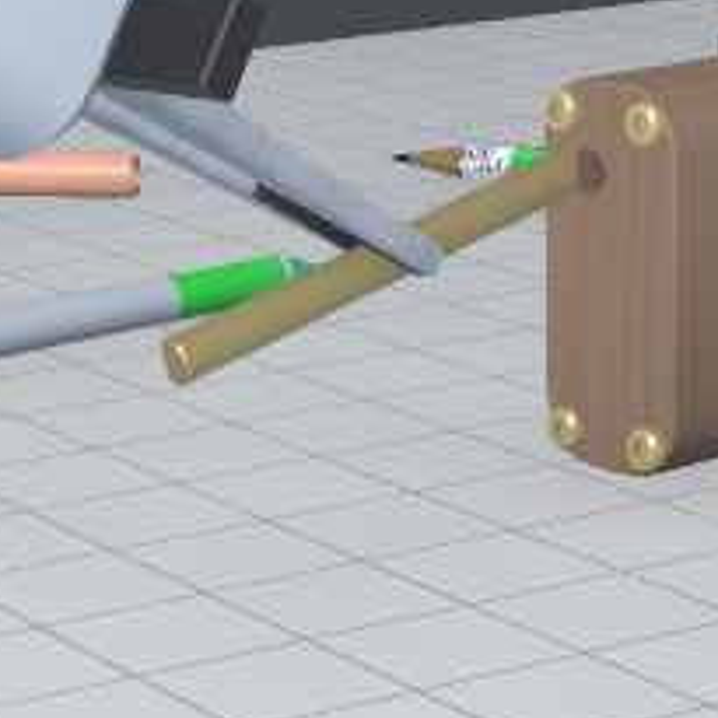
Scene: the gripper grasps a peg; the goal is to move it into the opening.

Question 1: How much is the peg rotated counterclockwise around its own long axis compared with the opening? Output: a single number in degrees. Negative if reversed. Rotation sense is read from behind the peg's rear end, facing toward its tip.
1

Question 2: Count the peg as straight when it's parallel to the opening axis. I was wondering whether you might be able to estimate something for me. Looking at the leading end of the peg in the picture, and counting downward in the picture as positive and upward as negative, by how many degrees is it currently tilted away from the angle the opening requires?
-12°

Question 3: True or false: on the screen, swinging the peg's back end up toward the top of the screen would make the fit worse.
False

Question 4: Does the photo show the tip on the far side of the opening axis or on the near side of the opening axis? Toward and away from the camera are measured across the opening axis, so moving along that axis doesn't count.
Far side

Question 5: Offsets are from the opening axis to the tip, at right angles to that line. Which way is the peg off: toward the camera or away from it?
Away from the camera, 2 mm.

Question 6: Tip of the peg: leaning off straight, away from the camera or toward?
Toward

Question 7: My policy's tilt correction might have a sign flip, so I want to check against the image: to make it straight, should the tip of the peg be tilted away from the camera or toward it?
The tip should be tilted away from the camera.
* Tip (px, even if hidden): [561, 173]
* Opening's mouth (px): [588, 172]
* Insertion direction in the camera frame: [0.79, -0.16, 0.59]
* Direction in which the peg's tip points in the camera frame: [0.75, -0.36, 0.55]
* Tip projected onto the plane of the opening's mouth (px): [577, 171]
